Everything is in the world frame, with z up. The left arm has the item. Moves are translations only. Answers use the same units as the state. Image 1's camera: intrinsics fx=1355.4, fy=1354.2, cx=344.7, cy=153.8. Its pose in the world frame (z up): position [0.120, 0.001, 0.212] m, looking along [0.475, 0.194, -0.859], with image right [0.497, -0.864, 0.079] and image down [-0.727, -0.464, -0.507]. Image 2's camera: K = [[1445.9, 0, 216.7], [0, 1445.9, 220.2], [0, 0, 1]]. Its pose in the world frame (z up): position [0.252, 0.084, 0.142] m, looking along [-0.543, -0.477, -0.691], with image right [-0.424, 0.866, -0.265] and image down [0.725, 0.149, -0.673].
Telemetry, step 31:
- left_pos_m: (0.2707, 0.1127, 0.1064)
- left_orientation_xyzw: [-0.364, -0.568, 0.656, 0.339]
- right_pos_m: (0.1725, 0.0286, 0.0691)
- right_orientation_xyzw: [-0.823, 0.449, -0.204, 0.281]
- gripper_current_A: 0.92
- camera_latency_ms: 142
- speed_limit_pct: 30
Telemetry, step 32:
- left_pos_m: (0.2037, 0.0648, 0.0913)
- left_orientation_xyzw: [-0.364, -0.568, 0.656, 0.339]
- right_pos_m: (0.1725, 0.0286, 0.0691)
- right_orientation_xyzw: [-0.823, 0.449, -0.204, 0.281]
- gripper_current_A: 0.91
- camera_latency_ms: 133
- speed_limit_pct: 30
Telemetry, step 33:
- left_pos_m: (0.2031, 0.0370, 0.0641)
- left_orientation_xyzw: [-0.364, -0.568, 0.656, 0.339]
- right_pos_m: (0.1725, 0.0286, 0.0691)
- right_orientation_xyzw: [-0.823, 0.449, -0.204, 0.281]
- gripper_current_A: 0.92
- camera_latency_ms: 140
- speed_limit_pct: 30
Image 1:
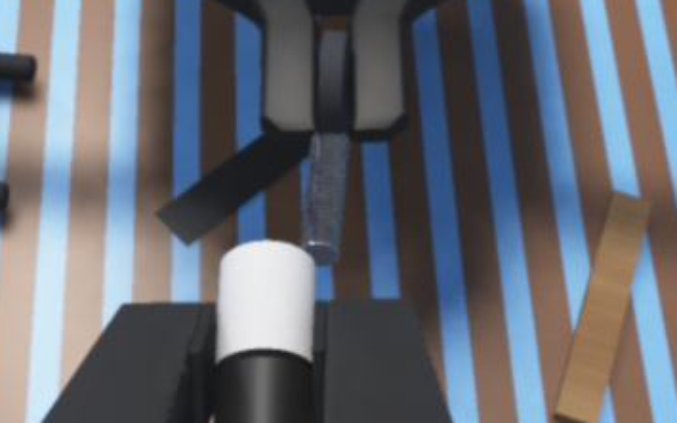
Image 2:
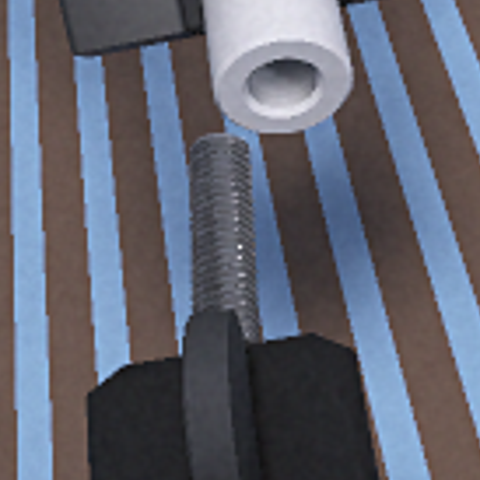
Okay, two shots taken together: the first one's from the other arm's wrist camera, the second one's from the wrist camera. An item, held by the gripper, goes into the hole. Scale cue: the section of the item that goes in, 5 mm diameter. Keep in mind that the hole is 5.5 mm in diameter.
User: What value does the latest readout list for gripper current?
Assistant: 0.92 A
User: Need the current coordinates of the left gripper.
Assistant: (0.2031, 0.0370, 0.0641)
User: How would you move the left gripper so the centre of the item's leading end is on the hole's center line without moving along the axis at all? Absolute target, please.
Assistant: (0.2003, 0.0423, 0.0662)
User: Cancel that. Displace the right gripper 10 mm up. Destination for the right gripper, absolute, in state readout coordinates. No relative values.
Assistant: (0.1725, 0.0286, 0.0791)
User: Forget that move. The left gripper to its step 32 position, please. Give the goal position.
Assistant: (0.2037, 0.0648, 0.0913)
